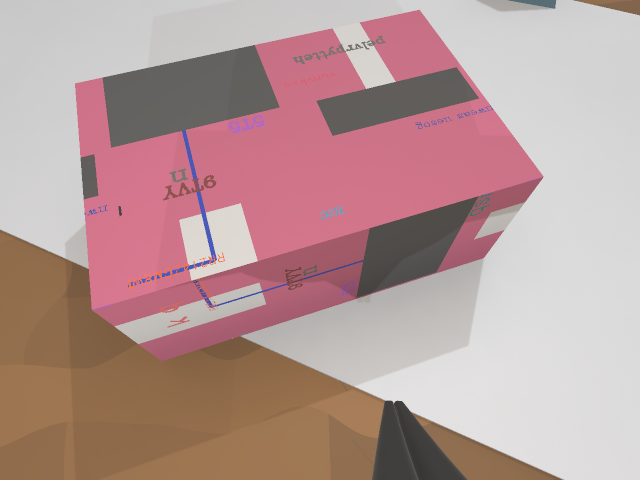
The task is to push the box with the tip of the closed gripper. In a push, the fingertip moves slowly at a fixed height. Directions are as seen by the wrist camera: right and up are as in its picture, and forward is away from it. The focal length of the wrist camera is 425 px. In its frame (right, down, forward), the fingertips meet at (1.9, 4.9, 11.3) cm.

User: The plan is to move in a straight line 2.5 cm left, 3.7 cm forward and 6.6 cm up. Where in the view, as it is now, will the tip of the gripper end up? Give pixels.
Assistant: (304, 194)

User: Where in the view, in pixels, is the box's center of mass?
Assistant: (296, 177)

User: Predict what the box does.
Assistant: It slides along with almost no turn.

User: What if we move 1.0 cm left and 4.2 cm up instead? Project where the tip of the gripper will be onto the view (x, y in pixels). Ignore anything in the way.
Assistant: (356, 269)
